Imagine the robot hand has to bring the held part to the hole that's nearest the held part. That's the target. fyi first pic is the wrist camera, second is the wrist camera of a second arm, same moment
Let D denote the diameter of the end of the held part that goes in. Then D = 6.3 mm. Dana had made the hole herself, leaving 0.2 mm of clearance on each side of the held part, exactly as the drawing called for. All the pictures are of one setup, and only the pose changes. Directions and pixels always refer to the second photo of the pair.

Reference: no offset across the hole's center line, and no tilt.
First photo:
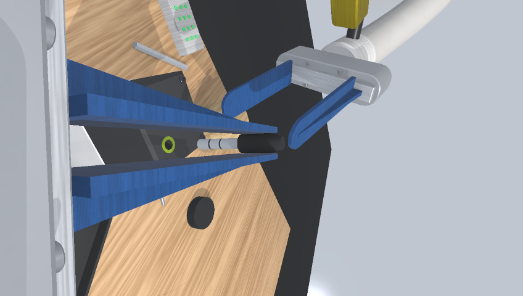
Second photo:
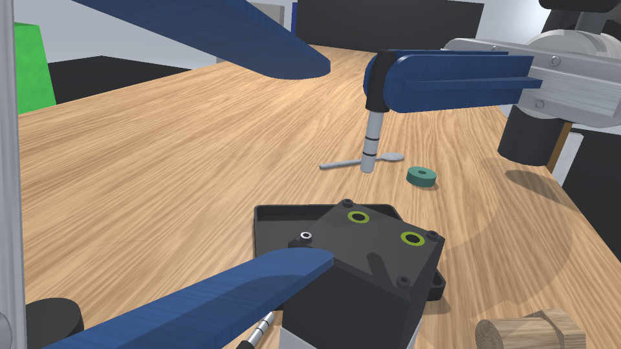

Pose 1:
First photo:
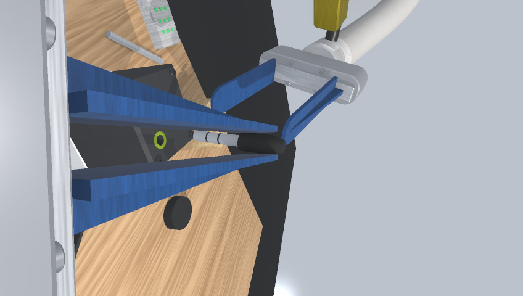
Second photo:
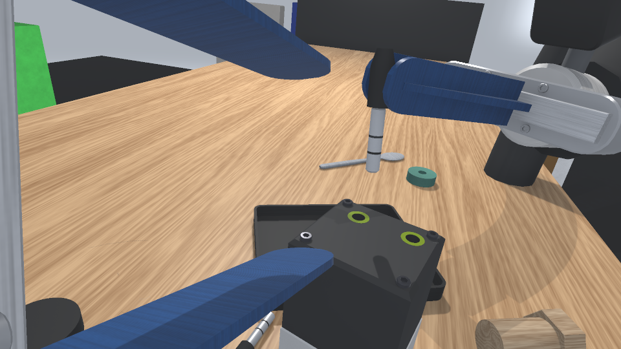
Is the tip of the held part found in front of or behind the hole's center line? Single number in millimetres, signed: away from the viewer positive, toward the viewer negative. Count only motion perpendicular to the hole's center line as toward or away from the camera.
-0.6
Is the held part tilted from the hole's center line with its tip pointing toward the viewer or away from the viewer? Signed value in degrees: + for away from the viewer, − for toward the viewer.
-7
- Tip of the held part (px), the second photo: (372, 171)
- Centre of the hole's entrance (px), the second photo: (358, 217)
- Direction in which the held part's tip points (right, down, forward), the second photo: [-0.04, 0.95, 0.32]
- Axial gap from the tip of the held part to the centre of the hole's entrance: 26.2 mm

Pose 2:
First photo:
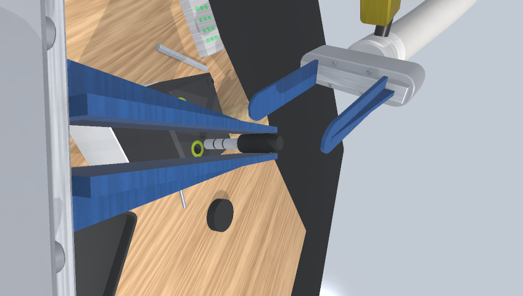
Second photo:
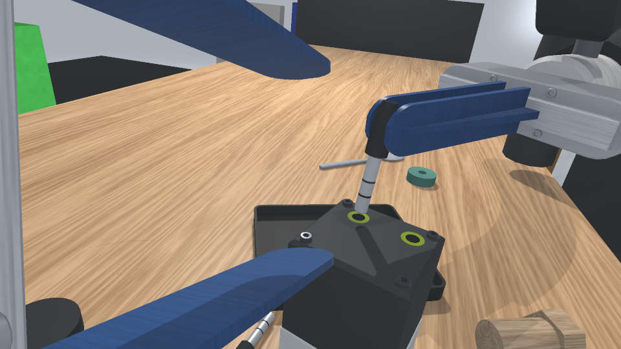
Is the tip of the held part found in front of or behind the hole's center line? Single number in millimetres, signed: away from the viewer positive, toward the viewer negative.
-3.7
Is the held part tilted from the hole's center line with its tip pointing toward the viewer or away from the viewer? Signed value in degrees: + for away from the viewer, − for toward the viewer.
-5
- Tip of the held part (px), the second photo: (360, 211)
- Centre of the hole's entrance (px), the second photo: (358, 217)
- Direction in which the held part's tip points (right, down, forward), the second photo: [-0.19, 0.91, 0.37]
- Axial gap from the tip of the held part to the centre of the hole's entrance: 5.4 mm
